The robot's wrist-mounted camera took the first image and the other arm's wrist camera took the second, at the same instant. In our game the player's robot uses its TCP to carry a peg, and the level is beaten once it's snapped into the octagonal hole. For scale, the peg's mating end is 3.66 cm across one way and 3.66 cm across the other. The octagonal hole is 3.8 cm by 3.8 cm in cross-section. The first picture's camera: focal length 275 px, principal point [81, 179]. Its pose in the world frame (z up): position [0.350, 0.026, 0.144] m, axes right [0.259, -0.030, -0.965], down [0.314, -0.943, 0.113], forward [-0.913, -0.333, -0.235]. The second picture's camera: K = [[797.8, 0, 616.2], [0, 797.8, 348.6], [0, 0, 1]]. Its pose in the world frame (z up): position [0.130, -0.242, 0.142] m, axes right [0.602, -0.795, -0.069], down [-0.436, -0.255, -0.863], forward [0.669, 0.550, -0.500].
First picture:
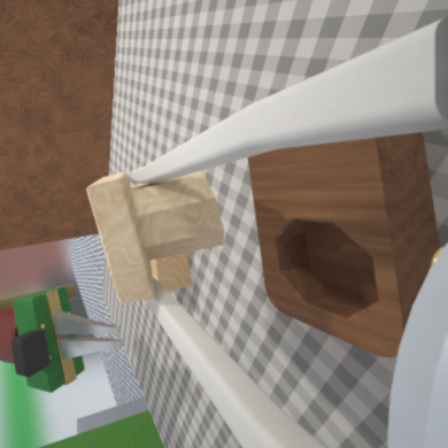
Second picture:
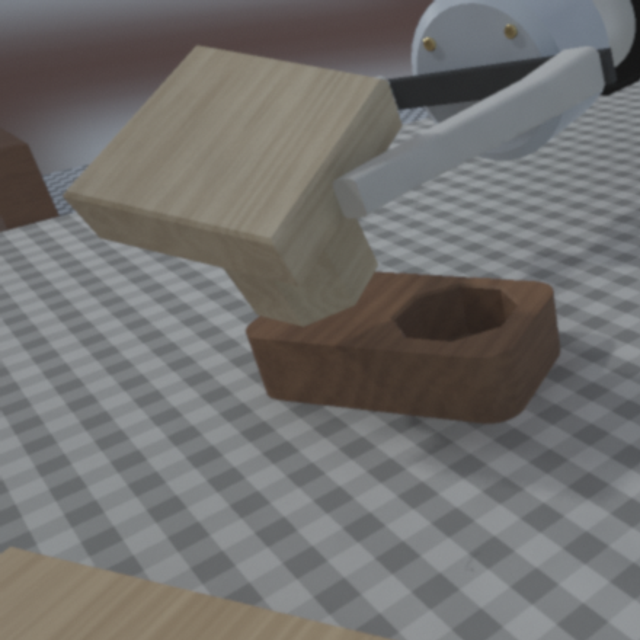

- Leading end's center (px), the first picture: [209, 206]
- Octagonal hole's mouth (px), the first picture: [317, 266]
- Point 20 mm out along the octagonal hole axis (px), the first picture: [279, 275]
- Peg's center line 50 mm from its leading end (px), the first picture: [114, 228]
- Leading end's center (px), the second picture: [311, 271]
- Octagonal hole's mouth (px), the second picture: [455, 310]
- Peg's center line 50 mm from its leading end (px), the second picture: [236, 143]
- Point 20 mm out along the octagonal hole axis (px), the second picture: [445, 254]
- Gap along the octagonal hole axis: 0.026 m
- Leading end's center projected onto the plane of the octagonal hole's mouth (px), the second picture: [333, 347]
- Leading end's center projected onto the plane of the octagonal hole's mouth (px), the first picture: [251, 199]

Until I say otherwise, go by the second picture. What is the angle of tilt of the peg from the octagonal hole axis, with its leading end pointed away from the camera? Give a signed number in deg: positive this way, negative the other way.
26

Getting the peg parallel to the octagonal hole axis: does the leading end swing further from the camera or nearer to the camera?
Nearer

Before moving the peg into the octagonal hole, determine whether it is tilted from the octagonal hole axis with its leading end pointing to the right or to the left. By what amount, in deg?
Right, 8°

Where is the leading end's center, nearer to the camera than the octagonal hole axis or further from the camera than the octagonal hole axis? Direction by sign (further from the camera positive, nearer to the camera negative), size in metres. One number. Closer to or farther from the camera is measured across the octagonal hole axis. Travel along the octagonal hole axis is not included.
-0.008

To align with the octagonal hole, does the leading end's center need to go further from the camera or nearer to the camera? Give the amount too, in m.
Further, 0.008 m

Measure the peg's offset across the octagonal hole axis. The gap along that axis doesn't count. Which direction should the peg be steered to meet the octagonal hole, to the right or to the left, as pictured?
It should be steered to the right.

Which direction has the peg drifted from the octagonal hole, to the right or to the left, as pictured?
It has drifted to the left.

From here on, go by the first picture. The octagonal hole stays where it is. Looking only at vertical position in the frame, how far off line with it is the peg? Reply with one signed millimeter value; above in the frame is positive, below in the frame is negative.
+35 mm
